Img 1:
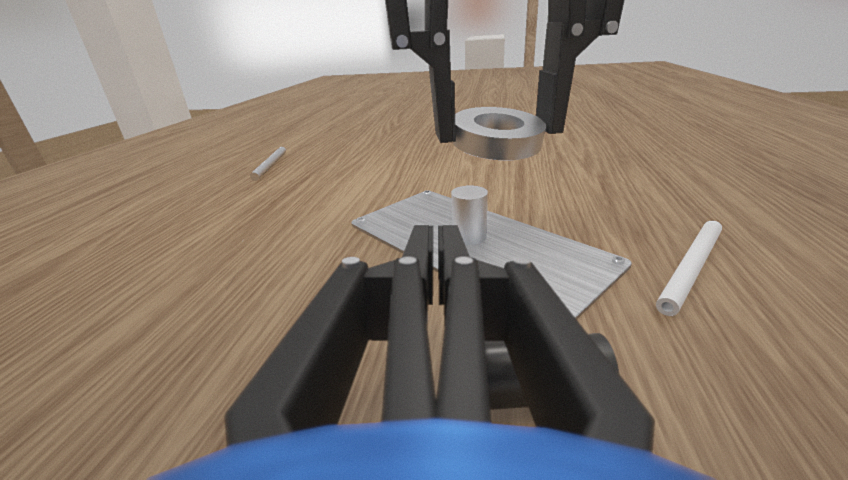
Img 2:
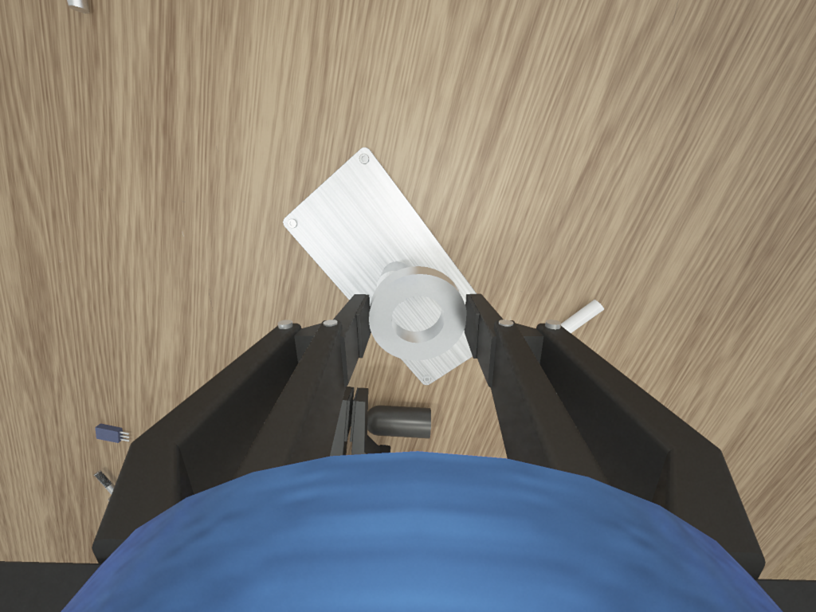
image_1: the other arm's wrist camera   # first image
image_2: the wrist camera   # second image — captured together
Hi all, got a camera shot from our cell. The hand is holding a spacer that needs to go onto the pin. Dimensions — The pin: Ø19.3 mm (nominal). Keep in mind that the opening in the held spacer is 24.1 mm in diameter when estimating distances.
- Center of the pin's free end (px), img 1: [469, 192]
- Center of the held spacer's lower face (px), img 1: [495, 142]
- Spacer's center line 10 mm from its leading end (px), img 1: [498, 122]
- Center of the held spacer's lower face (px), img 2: [416, 309]
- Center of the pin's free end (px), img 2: [393, 287]
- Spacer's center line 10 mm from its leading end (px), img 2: [418, 319]
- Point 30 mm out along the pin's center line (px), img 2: [389, 305]
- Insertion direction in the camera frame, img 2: [0.03, -0.33, 0.94]
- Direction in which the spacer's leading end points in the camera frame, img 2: [-0.05, -0.44, 0.90]
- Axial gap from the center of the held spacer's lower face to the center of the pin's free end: 26.6 mm
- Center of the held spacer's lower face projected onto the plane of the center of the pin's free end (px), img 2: [416, 293]
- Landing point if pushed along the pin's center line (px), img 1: [494, 192]
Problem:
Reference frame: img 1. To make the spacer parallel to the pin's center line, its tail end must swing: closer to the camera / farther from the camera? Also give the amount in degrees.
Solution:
Farther, 6°
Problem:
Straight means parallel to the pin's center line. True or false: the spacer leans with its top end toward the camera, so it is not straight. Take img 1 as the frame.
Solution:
True
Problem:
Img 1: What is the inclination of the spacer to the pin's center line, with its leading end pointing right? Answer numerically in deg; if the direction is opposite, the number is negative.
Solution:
-6
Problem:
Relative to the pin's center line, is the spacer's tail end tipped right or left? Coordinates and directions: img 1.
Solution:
Right
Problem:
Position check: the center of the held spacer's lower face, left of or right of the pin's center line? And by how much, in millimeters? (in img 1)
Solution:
Right, 13.1 mm
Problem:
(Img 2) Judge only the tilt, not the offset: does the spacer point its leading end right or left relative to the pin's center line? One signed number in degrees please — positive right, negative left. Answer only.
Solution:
-5
